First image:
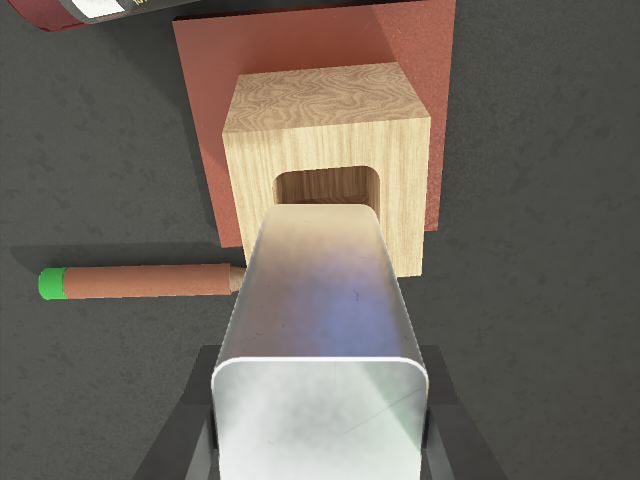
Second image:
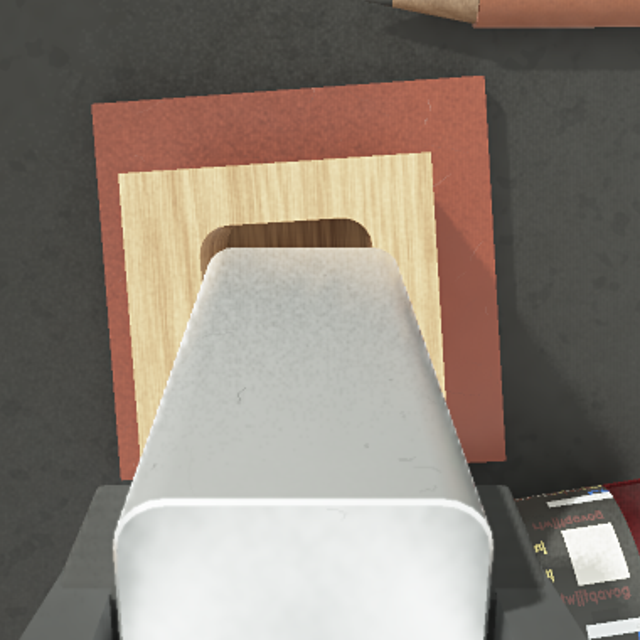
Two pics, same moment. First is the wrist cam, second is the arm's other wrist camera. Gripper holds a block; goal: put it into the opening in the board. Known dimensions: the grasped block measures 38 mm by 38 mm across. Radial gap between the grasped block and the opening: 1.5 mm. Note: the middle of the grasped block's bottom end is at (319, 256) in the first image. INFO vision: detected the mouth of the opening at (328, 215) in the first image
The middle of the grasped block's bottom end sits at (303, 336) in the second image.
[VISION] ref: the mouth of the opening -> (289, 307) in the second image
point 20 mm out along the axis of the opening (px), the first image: (331, 244)
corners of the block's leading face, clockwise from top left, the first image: (263, 205), (376, 205), (371, 304), (268, 304)
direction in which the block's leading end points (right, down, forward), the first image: [0.00, -0.37, 0.93]
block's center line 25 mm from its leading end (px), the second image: (303, 392)
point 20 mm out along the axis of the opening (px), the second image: (283, 320)
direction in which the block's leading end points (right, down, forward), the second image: [0.00, -0.27, 0.96]
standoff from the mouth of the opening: 29.5 mm
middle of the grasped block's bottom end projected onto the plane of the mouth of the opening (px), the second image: (308, 315)
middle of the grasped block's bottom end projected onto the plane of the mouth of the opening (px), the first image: (316, 211)
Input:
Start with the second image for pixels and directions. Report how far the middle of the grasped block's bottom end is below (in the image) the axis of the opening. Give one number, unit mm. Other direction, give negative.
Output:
1.8
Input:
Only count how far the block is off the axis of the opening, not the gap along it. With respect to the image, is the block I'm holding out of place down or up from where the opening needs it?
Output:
down
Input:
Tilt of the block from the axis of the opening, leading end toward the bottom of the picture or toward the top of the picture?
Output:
up
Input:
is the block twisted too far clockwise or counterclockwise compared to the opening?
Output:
clockwise
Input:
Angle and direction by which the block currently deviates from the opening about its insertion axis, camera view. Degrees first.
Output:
4° clockwise
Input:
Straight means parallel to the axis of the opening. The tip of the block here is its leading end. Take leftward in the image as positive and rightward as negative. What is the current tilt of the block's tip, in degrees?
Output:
3°
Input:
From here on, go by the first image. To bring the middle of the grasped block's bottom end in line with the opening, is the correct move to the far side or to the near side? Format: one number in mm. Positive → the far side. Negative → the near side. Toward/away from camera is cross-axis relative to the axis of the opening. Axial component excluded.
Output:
2.1
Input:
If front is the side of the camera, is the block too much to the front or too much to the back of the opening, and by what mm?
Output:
Too much to the front, 2.1 mm.
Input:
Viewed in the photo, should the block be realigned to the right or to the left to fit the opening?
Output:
Right
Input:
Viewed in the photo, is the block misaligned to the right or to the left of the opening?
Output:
Left
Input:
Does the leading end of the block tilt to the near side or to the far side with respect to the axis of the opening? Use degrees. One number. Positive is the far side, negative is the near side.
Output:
13
